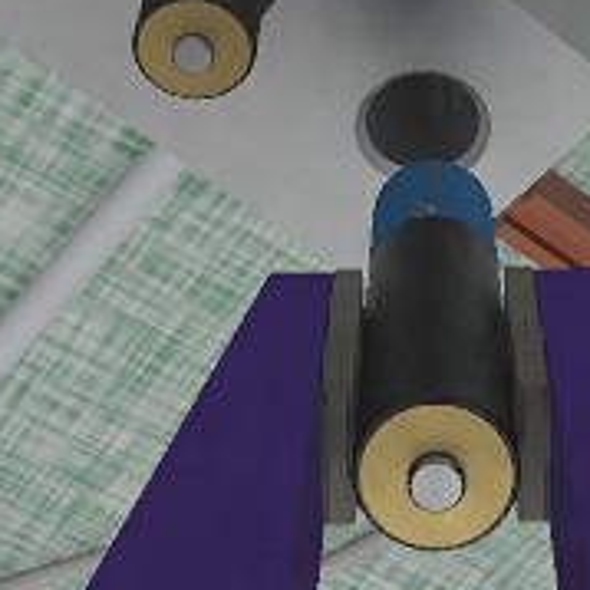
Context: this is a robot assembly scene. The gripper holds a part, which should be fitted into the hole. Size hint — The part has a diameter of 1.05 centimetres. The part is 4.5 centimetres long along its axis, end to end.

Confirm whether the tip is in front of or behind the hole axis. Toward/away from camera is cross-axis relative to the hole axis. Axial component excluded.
In front
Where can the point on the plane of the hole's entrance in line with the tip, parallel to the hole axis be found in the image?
(430, 116)
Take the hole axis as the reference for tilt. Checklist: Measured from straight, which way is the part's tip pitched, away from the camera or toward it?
The tip is pitched 16° away from the camera.
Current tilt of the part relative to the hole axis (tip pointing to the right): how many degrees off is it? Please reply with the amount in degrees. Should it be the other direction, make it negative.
0
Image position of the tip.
(432, 216)
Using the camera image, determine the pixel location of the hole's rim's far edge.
(423, 176)
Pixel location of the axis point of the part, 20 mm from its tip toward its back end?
(434, 312)
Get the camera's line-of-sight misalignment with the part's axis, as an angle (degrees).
21
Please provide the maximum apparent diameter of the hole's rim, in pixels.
114
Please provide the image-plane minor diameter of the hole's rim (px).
95
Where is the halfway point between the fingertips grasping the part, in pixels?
(434, 328)
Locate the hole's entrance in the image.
(422, 128)
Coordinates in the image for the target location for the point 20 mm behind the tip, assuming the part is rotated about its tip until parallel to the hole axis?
(436, 376)
